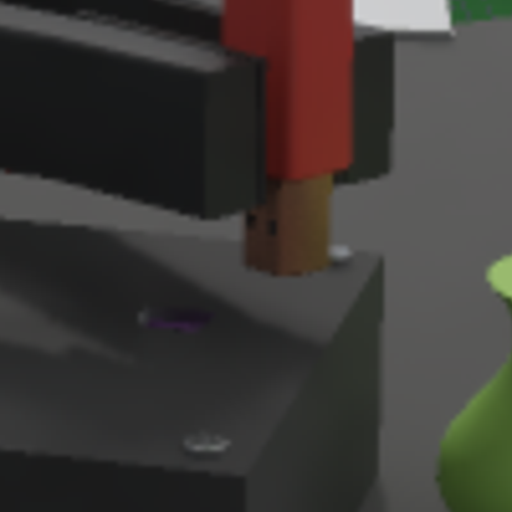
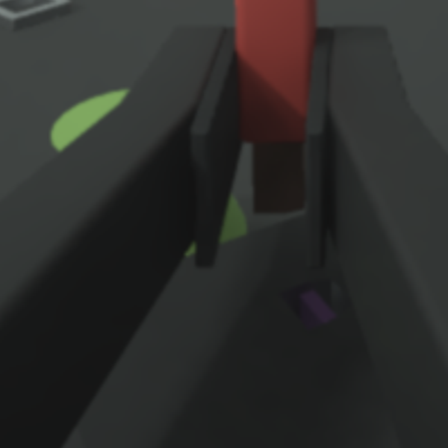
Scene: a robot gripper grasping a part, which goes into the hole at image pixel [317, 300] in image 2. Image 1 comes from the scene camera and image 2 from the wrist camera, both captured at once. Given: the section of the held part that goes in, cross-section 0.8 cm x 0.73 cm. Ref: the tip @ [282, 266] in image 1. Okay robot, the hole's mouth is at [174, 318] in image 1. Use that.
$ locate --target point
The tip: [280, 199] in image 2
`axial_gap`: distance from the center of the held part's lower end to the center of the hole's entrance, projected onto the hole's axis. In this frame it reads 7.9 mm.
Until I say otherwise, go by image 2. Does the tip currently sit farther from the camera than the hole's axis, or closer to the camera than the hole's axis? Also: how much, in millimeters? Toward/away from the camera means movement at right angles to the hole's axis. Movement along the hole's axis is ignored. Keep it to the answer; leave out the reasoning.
farther, 12.0 mm

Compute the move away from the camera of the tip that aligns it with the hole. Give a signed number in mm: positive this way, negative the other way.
-12.0

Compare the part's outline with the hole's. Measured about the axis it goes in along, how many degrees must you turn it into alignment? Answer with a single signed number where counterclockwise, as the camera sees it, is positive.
+32 degrees

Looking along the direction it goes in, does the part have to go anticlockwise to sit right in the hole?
Yes
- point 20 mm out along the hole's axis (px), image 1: [176, 153]
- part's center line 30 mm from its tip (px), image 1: [287, 14]
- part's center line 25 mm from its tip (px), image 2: [278, 39]
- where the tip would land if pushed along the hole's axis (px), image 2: [281, 247]
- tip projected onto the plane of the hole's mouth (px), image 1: [281, 332]

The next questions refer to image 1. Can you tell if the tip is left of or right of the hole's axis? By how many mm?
right, 12.5 mm
